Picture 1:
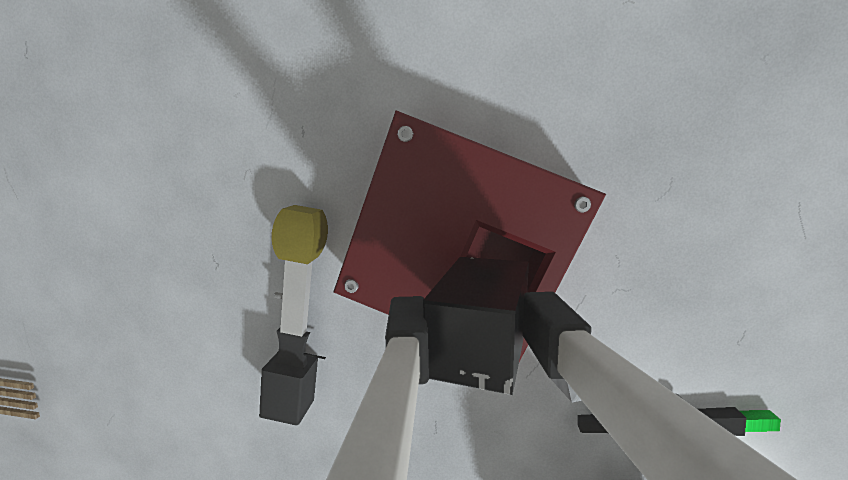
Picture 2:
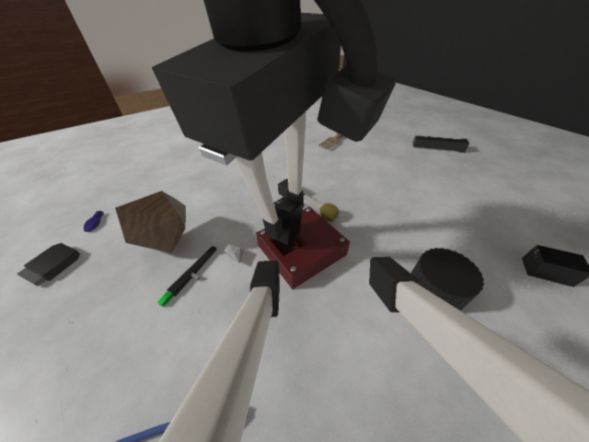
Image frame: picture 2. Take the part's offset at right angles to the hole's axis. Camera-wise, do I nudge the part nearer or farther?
nearer
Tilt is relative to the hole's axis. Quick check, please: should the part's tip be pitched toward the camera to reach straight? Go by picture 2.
No
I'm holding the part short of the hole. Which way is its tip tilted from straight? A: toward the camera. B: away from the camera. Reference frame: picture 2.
A
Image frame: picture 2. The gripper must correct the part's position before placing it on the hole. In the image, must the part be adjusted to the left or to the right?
To the right
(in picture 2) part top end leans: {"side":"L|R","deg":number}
{"side":"R","deg":6}
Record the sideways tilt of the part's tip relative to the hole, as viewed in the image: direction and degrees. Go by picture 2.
Left, 6°
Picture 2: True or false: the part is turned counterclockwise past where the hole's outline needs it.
True
